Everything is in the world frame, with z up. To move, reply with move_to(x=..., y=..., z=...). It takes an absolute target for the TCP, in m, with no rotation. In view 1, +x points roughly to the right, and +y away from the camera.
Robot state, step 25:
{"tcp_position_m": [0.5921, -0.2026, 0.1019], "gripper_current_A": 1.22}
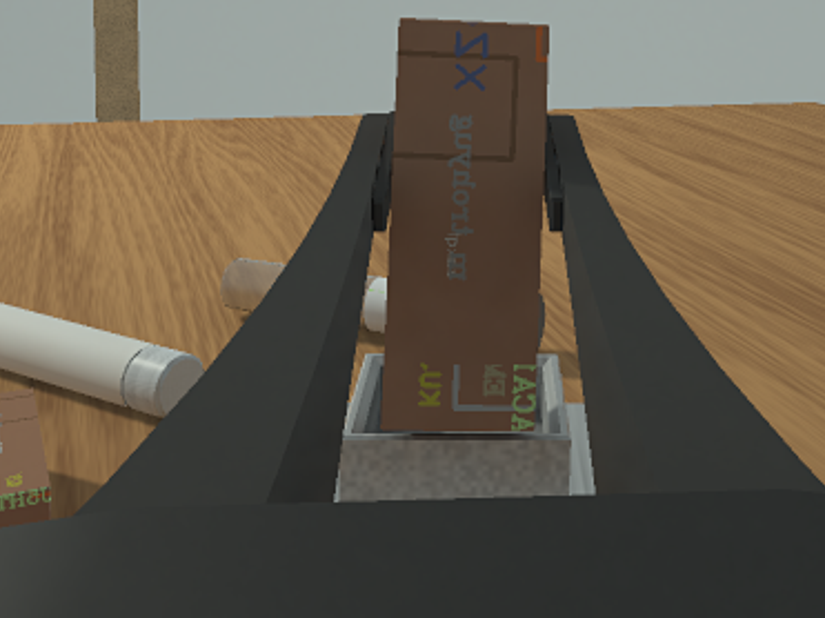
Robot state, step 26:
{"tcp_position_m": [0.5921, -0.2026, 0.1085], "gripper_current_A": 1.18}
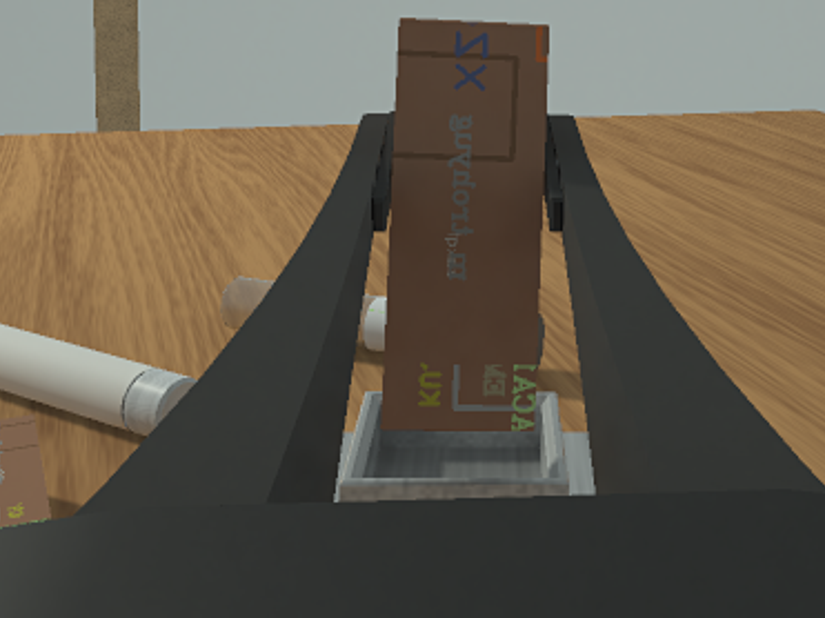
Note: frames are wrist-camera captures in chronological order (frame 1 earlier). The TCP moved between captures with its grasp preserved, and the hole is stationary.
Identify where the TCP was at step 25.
[0.5921, -0.2026, 0.1019]
